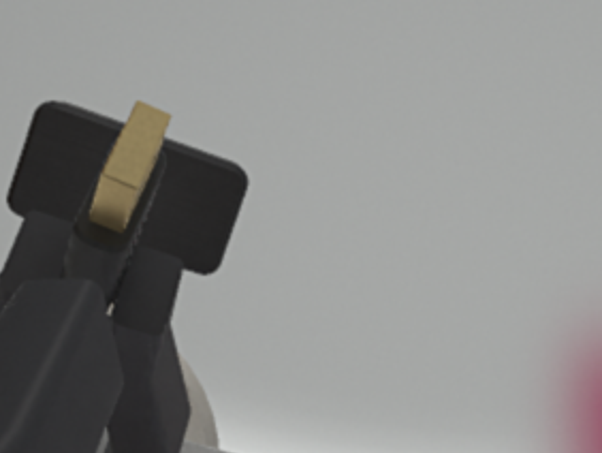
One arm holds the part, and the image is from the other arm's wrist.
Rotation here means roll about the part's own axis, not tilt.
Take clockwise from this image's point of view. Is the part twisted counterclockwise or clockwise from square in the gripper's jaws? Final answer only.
Clockwise

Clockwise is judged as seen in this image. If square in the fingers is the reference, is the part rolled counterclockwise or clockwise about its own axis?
Clockwise
